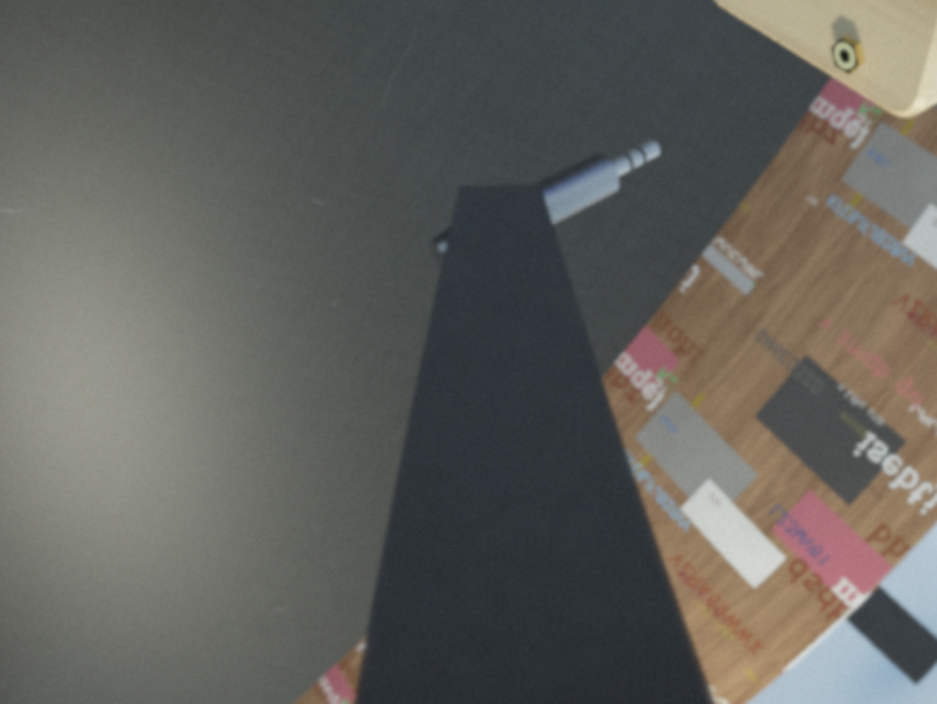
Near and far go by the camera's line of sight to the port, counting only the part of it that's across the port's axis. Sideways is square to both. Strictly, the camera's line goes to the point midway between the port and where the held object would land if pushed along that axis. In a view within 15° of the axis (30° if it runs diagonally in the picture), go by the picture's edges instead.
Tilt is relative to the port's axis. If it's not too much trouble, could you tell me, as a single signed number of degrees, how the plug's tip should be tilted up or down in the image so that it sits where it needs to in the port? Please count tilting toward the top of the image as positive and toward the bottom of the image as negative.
-4°
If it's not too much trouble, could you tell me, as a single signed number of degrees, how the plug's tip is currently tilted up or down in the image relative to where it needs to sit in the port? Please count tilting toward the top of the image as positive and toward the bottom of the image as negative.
+4°
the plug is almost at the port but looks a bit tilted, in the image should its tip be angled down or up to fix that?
its tip should be angled down.
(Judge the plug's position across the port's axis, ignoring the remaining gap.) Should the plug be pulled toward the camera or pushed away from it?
pulled
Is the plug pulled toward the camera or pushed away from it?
pushed
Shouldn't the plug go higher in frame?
Yes
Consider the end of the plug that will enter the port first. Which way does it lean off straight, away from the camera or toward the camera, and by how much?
Away from the camera, 4°
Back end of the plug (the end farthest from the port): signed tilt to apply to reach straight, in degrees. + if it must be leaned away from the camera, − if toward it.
4°
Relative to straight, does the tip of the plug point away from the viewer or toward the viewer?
away
